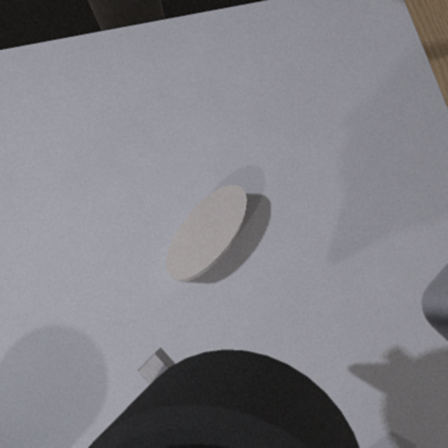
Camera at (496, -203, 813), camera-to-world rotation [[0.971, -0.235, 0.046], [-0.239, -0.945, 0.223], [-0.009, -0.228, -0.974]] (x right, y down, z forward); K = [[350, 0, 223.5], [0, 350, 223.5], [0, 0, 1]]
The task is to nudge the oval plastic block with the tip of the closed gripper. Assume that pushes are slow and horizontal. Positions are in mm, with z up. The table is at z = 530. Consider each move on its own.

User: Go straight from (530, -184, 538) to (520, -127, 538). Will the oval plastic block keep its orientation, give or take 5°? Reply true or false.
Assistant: false

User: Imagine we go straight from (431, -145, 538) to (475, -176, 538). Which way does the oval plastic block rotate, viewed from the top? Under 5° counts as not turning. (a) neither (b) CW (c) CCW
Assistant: c

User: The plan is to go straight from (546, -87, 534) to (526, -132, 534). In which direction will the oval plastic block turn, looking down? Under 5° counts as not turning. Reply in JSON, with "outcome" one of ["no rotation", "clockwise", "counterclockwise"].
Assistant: {"outcome": "clockwise"}

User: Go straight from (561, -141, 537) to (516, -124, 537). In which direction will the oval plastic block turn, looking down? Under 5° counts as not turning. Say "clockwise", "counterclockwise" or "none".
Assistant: counterclockwise

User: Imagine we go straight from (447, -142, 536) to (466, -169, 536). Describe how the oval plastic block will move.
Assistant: It slides, and turns counterclockwise by about 20° (seen from above).

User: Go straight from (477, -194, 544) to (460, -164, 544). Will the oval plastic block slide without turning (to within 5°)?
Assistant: No.

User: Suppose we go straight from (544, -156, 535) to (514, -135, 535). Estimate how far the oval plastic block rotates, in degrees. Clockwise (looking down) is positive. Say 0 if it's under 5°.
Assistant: -24

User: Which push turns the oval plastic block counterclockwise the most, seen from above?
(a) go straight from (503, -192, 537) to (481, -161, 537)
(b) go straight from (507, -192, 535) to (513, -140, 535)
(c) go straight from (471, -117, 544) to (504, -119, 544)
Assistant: (b)
